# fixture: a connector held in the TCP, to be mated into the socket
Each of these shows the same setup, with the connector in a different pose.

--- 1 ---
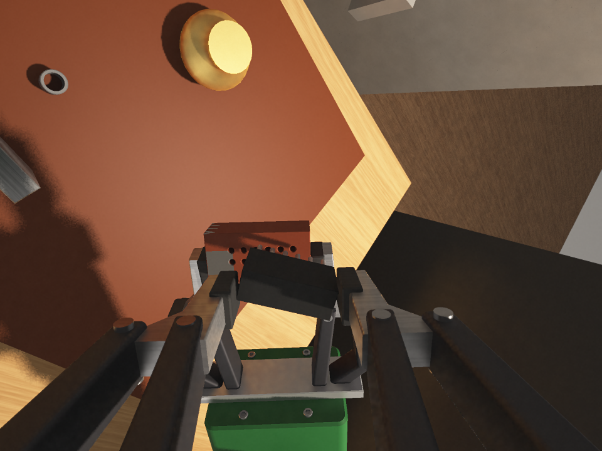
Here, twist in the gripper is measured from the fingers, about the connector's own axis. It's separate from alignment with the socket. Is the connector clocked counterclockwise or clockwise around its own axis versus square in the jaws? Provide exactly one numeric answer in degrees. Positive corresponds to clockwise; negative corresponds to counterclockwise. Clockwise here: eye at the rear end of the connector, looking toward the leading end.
+15.7
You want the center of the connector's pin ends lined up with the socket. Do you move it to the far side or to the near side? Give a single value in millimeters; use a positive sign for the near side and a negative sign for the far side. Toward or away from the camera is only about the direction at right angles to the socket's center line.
-3
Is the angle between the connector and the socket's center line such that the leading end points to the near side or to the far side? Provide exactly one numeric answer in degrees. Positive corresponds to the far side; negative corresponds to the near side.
-1.7
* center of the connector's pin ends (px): (290, 260)
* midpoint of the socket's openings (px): (262, 255)
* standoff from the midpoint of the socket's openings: 6 mm

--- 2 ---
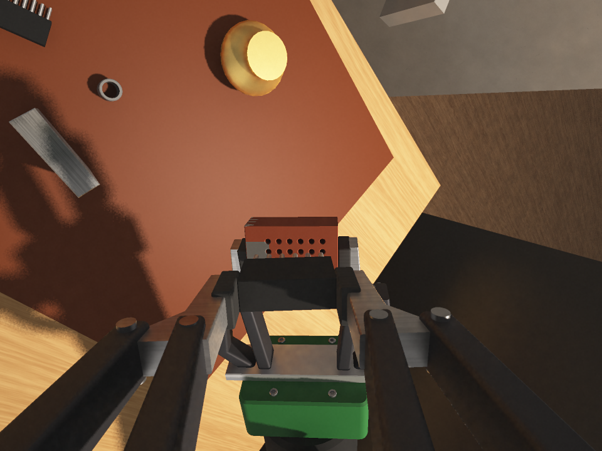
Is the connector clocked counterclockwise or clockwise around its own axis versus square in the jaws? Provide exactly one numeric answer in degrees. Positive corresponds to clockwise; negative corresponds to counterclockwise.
0.0
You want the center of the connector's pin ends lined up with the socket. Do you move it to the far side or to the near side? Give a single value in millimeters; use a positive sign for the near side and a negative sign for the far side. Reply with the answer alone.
-3
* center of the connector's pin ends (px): (288, 261)
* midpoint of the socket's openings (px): (294, 246)
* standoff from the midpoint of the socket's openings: 26 mm
